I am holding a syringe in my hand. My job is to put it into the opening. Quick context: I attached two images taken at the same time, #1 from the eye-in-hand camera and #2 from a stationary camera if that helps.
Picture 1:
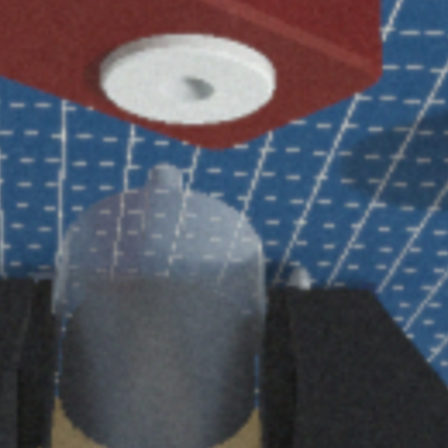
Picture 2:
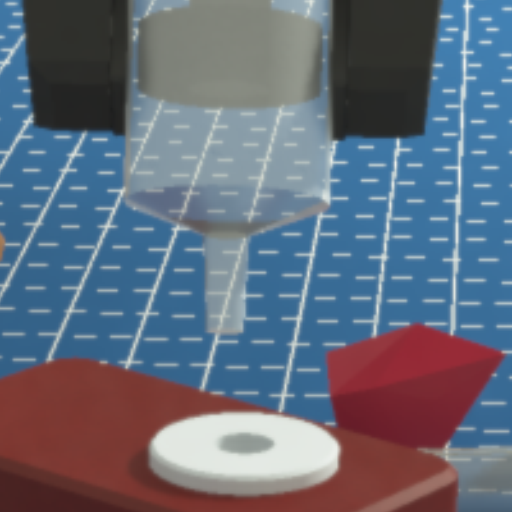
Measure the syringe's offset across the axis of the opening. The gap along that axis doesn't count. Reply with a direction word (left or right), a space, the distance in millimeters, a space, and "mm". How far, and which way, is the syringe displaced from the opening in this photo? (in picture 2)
left 2.0 mm

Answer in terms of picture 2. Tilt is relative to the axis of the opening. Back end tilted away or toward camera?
away

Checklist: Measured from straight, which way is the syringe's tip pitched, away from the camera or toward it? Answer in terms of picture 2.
The tip is pitched 26° toward the camera.

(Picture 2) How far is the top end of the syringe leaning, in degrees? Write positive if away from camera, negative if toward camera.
+26°

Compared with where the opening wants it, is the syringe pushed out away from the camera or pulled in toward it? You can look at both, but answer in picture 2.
Pushed out

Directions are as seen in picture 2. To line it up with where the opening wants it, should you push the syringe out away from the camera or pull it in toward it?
Pull in

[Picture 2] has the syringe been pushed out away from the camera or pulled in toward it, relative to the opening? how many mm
pushed out away from the camera, 1.8 mm
